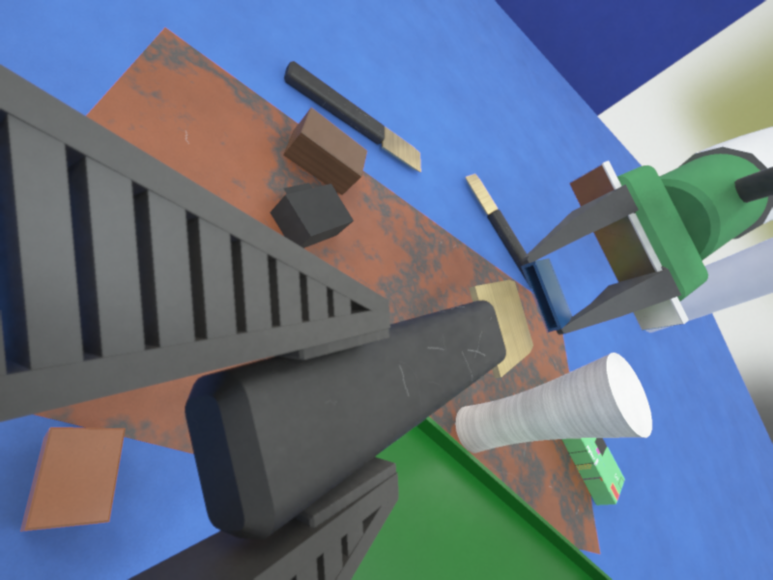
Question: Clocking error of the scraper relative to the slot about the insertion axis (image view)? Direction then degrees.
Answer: CW 4 deg

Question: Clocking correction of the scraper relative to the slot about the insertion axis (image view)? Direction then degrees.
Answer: CCW 4 deg

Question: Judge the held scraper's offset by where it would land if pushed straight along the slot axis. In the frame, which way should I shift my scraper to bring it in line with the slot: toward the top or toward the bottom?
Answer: top

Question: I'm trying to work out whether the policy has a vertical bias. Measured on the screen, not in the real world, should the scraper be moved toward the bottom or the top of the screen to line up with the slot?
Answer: Top

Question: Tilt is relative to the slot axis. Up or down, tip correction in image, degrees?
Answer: Up 2°

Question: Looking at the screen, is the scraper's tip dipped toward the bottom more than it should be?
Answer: Yes

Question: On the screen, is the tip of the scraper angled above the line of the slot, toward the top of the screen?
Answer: No

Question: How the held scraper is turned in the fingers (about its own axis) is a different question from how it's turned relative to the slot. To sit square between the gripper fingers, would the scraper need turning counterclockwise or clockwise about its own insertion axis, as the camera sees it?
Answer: Clockwise
